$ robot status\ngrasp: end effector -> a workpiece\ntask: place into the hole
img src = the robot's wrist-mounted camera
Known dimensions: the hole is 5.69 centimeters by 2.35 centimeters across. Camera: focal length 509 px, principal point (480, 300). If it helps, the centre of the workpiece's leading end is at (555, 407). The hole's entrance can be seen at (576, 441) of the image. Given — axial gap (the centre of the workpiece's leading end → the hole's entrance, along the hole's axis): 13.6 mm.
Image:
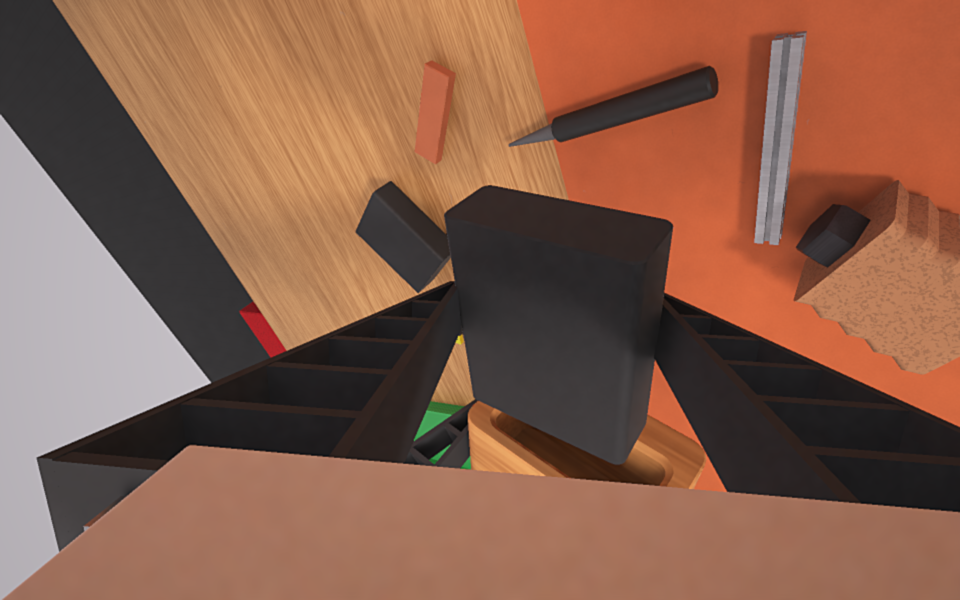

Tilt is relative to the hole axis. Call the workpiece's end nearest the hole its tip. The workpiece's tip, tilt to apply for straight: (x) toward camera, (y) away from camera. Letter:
y

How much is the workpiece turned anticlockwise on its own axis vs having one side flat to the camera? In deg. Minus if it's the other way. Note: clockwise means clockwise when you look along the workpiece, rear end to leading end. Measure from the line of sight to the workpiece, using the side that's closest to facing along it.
-30

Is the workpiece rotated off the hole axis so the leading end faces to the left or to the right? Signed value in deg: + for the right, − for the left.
5

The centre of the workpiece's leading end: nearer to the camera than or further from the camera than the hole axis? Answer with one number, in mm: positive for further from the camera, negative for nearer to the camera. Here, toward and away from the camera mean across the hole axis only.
1.9

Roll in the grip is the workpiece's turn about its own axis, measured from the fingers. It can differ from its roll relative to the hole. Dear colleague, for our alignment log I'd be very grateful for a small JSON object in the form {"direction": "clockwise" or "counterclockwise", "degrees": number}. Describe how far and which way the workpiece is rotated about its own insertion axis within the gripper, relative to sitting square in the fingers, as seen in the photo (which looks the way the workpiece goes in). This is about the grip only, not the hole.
{"direction": "clockwise", "degrees": 29}

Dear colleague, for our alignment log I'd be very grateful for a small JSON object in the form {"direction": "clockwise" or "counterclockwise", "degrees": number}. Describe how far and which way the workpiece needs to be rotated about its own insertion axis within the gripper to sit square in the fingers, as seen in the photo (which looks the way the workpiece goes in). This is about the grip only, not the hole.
{"direction": "counterclockwise", "degrees": 29}

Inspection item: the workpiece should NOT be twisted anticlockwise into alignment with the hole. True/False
True

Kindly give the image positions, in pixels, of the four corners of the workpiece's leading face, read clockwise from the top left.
(504, 360), (647, 419), (620, 467), (471, 397)

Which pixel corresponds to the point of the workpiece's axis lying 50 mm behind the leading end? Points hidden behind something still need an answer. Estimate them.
(552, 283)

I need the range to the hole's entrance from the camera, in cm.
18.3 cm

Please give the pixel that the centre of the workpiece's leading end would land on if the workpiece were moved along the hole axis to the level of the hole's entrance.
(552, 432)
